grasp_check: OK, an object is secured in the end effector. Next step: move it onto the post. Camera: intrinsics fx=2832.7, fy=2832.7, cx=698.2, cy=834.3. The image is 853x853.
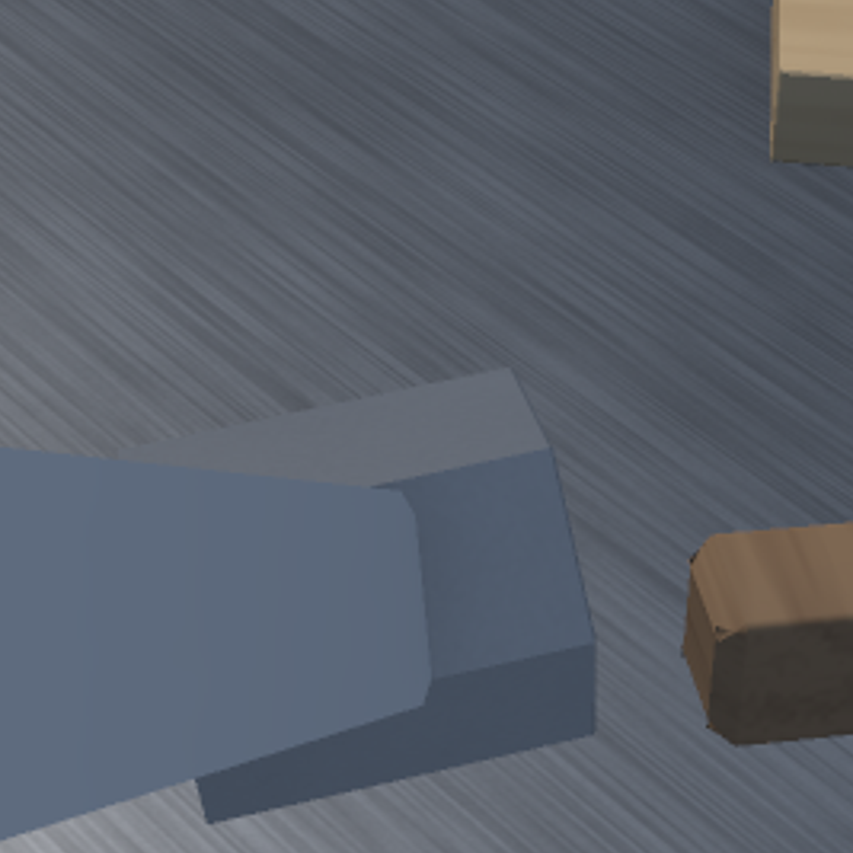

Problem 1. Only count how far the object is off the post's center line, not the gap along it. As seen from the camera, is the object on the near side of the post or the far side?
far

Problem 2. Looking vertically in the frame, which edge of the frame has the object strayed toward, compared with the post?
The top edge

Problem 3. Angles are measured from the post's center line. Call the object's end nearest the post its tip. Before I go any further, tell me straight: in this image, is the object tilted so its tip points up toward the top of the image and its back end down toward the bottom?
Yes

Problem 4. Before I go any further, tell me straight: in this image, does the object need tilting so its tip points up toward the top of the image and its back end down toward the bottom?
No

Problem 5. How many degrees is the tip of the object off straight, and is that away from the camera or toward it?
3°, toward the camera

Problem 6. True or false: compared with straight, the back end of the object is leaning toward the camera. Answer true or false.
false

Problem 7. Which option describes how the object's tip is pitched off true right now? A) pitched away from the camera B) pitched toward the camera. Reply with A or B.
B
